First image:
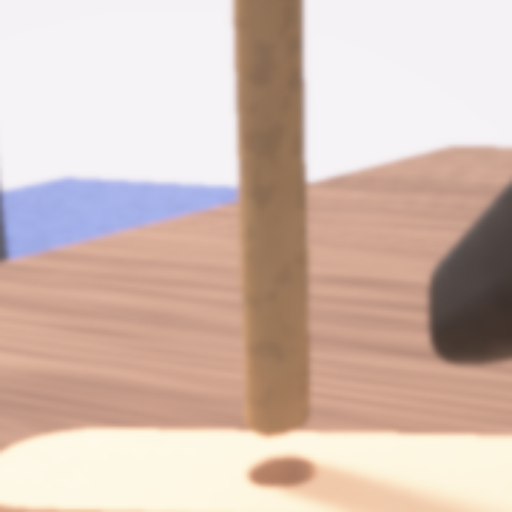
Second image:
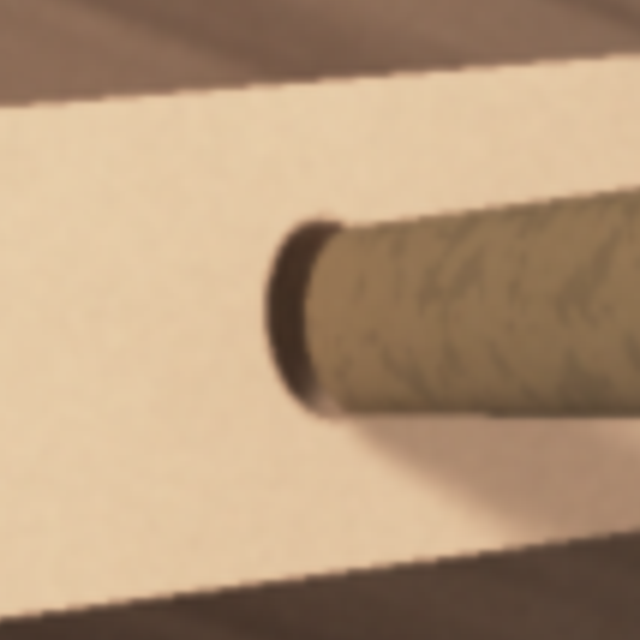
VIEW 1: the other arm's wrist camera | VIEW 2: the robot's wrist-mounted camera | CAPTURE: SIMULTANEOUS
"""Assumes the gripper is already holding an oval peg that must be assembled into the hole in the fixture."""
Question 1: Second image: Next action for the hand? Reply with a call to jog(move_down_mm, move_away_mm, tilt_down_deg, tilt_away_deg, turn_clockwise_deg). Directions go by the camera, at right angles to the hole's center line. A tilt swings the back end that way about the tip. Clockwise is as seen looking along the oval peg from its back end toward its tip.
jog(-0.1, 0.3, 0, -1, -5)
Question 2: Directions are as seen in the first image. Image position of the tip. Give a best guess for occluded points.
(278, 424)
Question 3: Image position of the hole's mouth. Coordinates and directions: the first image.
(283, 469)
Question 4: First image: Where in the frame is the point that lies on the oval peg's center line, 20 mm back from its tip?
(272, 191)
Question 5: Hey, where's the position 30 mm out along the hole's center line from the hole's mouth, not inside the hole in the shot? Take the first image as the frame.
(268, 117)
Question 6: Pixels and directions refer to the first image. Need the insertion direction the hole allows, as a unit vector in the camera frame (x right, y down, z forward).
[0.07, 0.94, 0.34]
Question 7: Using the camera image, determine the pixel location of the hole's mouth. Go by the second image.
(332, 320)
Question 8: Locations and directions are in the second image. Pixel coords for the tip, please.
(357, 320)
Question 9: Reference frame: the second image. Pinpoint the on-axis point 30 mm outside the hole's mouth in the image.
(602, 303)
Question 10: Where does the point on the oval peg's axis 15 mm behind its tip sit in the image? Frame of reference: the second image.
(492, 312)
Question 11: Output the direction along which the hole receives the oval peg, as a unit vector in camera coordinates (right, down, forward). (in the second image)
[-0.36, 0.03, 0.93]
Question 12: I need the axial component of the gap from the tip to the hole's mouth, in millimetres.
4
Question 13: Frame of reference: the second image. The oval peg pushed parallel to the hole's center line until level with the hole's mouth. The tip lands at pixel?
(326, 322)
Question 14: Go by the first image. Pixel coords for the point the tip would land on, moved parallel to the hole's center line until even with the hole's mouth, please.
(280, 470)
